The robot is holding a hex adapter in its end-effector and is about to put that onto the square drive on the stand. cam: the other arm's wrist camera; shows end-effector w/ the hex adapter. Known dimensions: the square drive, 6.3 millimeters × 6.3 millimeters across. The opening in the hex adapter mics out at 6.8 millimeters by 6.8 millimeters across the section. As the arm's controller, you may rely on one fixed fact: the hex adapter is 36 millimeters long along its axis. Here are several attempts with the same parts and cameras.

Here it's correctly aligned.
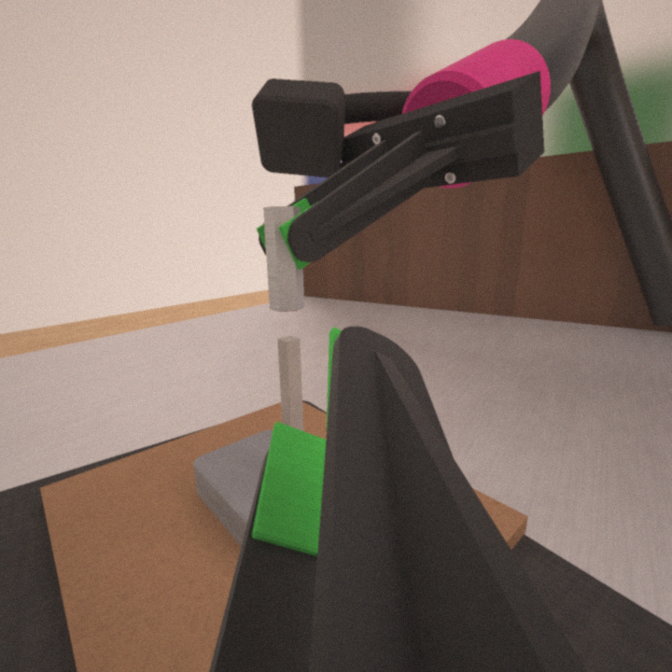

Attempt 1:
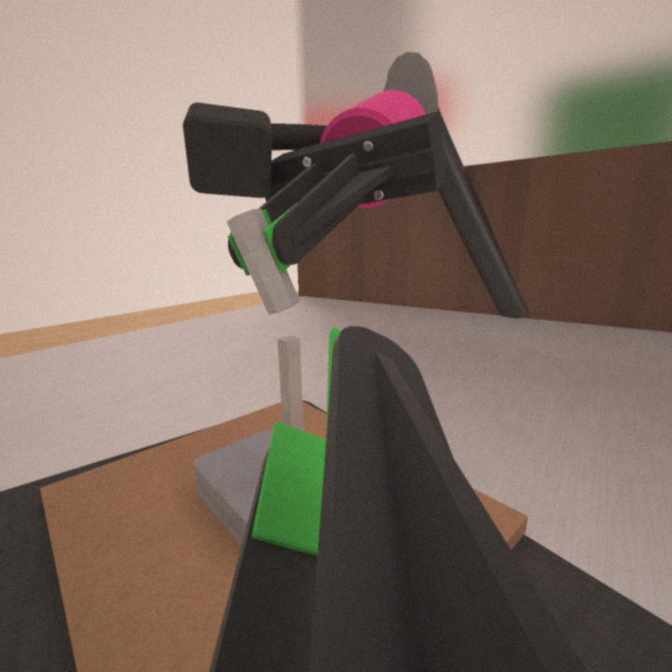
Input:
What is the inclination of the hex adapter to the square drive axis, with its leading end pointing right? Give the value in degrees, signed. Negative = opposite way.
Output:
20.6
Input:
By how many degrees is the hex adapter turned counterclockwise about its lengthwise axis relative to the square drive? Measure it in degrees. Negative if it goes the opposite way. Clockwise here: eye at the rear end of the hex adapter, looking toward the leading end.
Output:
-0.3
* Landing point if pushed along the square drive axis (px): (286, 337)

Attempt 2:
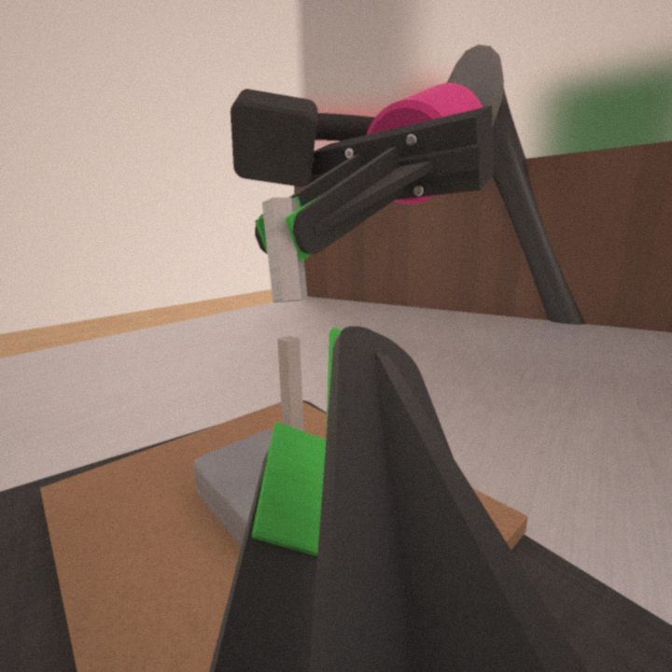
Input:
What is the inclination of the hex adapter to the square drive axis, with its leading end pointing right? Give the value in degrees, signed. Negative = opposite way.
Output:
3.2
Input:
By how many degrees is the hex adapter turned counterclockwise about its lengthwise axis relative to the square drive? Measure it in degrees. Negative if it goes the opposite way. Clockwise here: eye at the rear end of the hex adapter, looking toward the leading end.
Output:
2.6
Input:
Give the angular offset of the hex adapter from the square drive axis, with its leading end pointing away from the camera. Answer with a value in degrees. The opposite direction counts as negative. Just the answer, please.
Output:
-9.8
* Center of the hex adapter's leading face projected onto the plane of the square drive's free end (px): (292, 339)

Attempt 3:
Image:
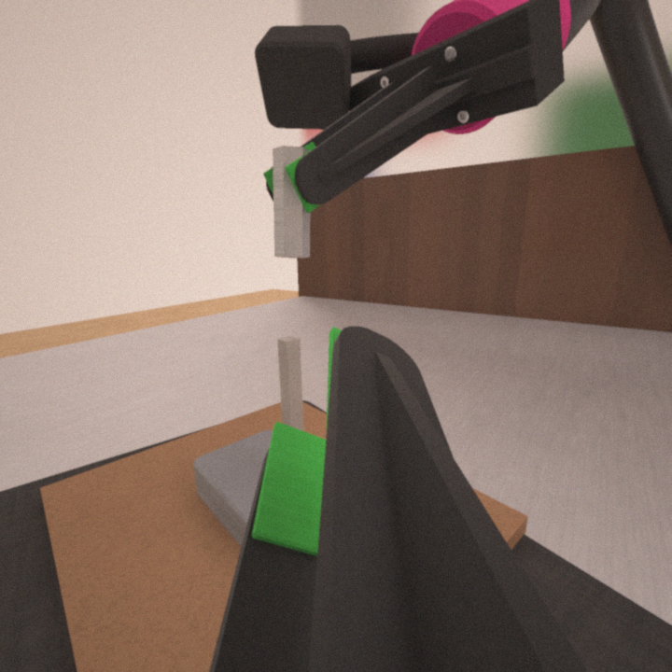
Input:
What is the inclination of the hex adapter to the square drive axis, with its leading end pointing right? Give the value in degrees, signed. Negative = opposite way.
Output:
-2.3
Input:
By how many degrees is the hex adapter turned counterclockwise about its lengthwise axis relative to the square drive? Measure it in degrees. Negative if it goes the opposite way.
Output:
-2.2
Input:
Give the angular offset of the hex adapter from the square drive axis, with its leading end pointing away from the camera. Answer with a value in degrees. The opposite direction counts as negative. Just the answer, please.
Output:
0.4
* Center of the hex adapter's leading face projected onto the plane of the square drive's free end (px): (295, 336)

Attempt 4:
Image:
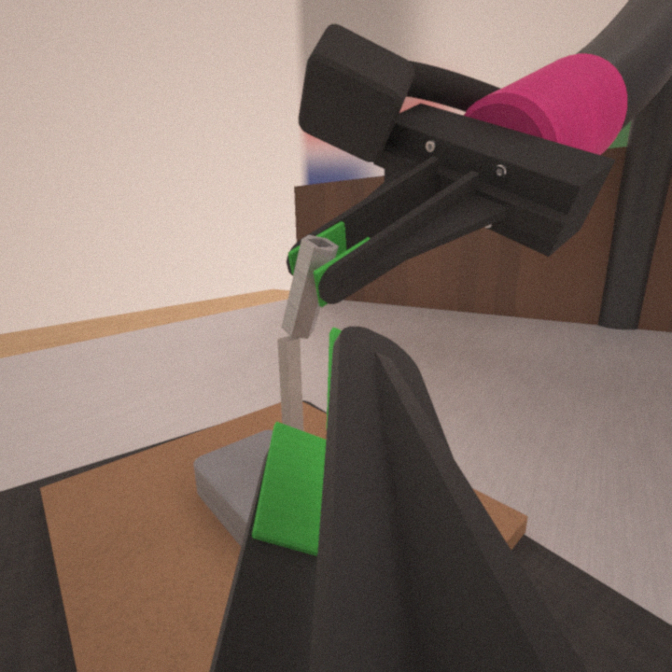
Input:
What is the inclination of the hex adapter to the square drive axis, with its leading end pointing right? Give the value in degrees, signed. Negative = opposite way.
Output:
-14.0
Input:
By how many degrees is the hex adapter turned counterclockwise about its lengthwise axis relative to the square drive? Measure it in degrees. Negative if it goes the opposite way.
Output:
2.6
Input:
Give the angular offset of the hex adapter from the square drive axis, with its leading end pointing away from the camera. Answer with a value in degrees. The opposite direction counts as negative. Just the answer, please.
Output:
19.9
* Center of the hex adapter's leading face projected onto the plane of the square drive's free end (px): (297, 336)

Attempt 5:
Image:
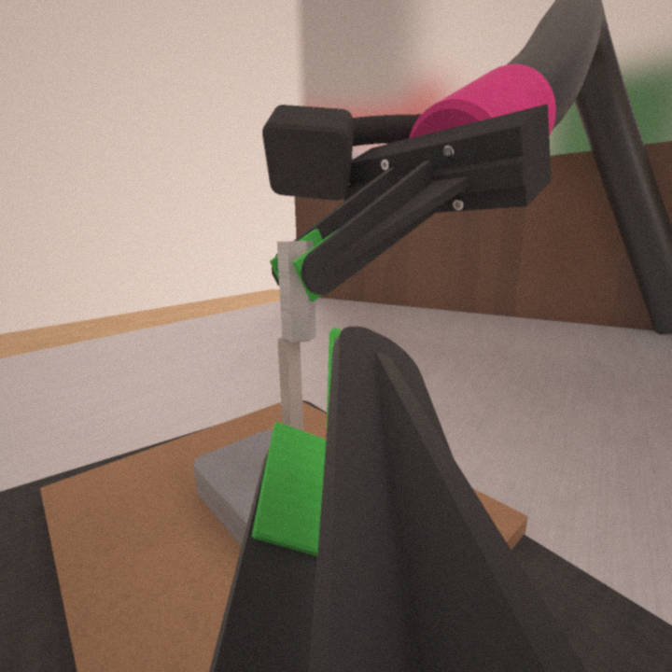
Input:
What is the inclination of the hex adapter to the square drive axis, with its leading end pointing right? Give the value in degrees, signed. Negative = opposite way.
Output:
0.0
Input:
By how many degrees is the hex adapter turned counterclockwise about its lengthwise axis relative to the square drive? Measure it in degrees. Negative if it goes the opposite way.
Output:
0.0
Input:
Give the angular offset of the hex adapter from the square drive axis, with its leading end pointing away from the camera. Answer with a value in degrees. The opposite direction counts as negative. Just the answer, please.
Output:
0.0
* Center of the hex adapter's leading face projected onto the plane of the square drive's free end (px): (299, 338)

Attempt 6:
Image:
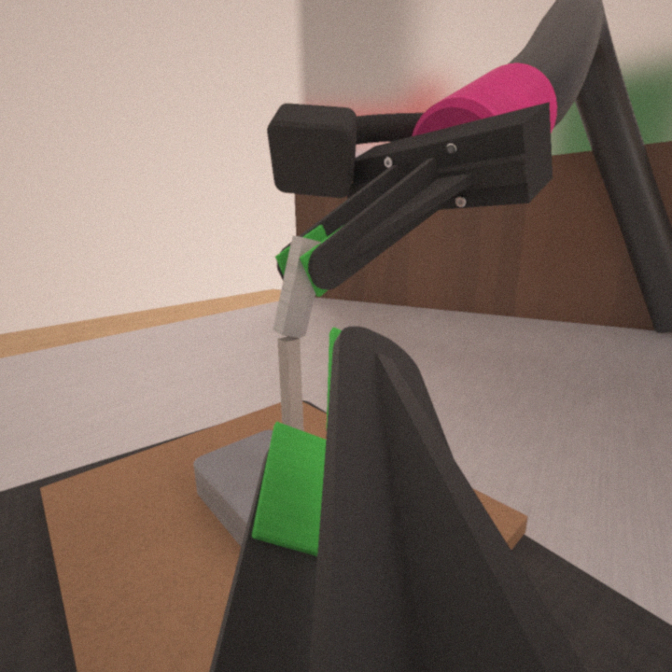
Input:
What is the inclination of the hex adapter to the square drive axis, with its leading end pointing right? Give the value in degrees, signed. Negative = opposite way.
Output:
-14.8
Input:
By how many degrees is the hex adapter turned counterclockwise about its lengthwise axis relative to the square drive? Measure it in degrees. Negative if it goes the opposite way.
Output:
0.0
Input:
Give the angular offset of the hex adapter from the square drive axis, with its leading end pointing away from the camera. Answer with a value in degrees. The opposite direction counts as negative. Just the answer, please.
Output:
-0.4
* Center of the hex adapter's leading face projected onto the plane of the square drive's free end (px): (289, 337)

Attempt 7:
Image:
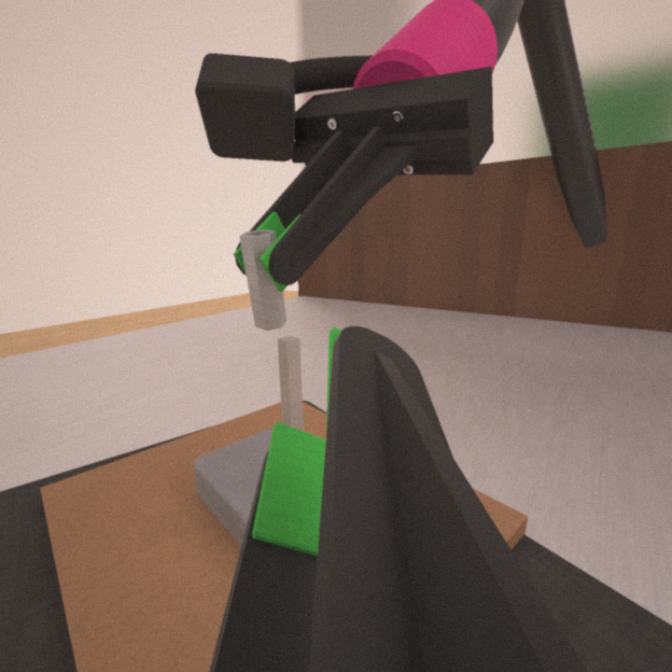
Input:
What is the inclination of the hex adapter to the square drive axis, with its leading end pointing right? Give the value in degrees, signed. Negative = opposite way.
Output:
4.4
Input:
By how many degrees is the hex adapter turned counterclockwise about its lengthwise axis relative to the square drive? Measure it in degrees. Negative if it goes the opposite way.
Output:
9.3
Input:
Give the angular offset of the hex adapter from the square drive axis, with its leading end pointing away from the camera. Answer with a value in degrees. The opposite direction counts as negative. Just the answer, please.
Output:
12.2
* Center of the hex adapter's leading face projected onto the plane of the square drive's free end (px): (271, 333)
